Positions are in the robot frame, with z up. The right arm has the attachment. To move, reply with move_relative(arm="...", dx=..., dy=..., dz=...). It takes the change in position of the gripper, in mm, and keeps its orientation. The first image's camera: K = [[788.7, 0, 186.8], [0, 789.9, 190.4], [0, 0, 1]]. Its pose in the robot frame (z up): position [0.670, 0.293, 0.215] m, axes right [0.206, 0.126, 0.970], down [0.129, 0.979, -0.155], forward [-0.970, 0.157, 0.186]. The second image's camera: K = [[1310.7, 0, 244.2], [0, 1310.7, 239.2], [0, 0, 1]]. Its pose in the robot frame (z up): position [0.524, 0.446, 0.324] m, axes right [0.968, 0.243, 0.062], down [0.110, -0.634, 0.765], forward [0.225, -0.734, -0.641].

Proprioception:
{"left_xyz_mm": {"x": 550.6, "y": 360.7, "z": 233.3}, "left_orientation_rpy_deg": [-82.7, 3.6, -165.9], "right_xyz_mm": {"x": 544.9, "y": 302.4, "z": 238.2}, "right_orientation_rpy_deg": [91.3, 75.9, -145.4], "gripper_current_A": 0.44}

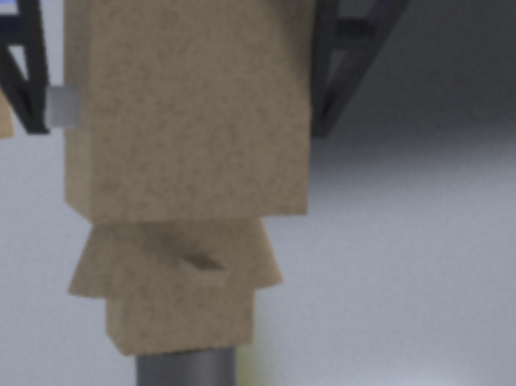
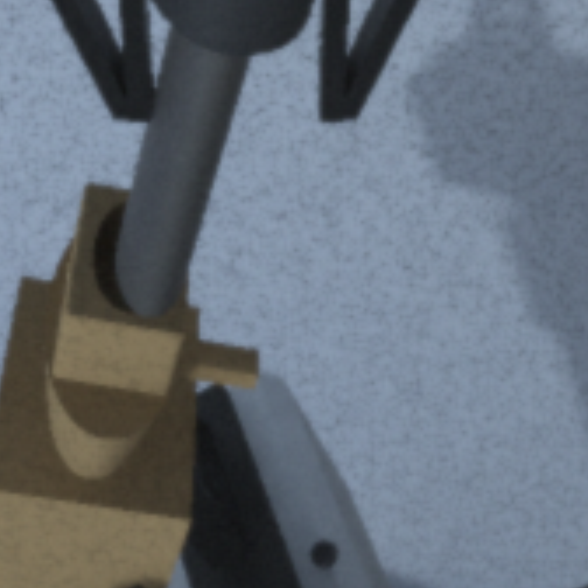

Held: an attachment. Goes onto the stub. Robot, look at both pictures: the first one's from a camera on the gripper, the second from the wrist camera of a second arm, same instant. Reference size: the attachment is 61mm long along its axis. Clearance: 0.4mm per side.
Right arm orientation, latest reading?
[91.3, 75.9, -145.4]
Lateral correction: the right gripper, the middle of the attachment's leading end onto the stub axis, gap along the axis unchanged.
move_relative(arm="right", dx=2.0, dy=0.1, dz=1.0)
